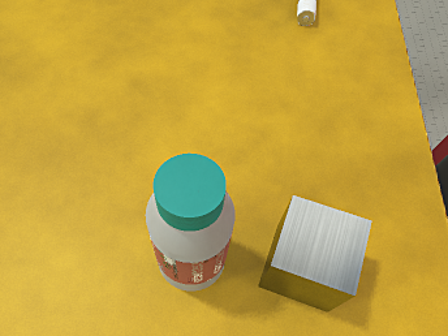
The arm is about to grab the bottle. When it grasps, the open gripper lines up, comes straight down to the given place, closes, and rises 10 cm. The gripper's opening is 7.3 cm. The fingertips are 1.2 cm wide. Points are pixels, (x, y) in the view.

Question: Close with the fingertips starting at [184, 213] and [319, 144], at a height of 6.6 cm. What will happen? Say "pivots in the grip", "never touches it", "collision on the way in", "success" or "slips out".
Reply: collision on the way in
